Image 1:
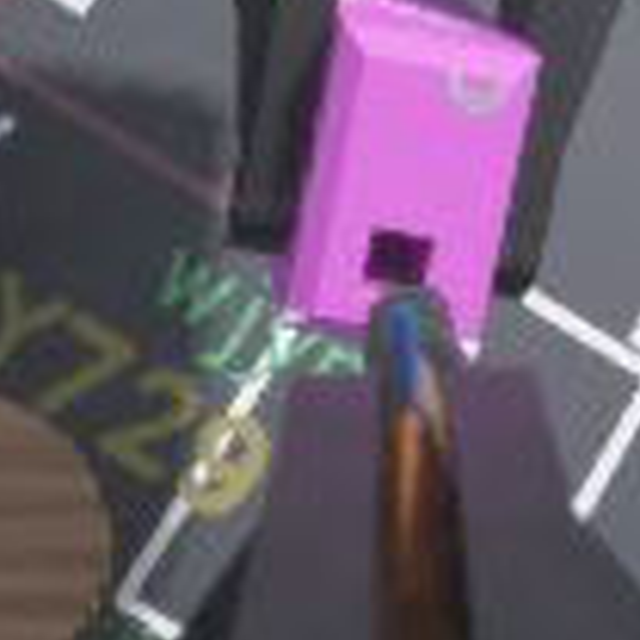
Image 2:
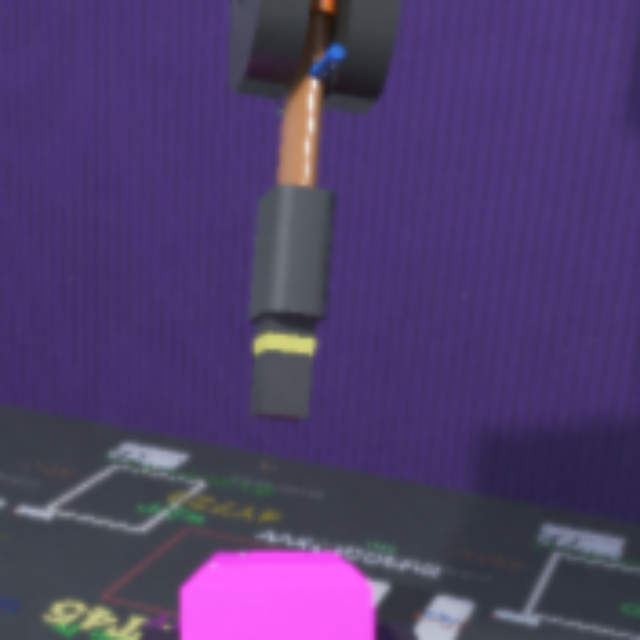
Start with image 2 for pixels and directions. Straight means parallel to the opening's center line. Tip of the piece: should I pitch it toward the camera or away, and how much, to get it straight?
Away, 3°
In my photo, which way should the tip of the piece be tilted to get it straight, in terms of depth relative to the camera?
Away from the camera
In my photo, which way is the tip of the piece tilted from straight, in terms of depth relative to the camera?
Toward the camera
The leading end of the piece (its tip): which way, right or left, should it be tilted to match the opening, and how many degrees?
Right, 6°
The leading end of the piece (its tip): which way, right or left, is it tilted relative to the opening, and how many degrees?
Left, 6°
